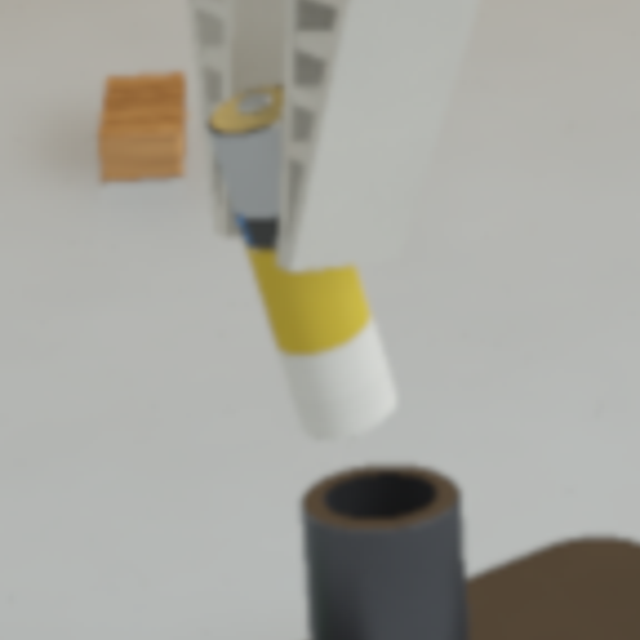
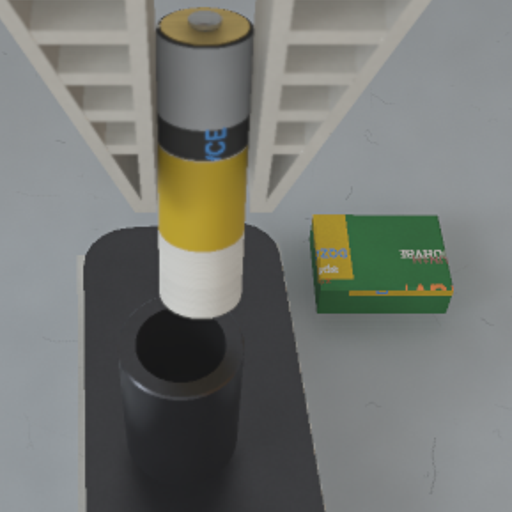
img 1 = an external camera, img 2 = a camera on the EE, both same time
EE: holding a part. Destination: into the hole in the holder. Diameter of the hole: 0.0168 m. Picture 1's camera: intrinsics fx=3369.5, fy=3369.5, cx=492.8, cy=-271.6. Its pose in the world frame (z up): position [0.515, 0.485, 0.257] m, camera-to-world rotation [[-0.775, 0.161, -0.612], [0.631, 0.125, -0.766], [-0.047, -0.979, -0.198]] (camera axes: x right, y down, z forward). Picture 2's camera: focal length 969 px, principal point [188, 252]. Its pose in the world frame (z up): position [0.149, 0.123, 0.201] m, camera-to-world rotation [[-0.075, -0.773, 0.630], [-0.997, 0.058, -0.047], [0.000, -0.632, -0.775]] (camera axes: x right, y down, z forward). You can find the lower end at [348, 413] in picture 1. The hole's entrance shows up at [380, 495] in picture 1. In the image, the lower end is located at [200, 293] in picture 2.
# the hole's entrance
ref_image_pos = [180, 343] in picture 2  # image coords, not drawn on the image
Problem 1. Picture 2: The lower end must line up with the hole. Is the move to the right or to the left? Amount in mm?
4 mm left

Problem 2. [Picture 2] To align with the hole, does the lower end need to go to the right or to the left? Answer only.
Left

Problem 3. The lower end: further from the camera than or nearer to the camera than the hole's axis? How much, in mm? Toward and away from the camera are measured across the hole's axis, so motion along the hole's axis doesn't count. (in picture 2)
2 mm further

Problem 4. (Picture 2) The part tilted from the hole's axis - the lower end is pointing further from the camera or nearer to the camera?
Nearer

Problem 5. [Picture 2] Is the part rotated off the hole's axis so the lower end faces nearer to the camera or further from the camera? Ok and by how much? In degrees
13.9° nearer
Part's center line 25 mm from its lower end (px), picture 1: [302, 263]
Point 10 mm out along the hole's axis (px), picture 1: [377, 430]
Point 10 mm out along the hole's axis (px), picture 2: [180, 311]
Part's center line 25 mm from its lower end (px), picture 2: [202, 172]
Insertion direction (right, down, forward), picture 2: [0.00, 0.63, 0.78]
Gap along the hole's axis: 12 mm
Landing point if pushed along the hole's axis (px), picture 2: [199, 332]
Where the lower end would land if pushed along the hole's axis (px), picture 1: [353, 492]

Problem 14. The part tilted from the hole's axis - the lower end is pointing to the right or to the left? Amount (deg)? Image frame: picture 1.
12.0° right
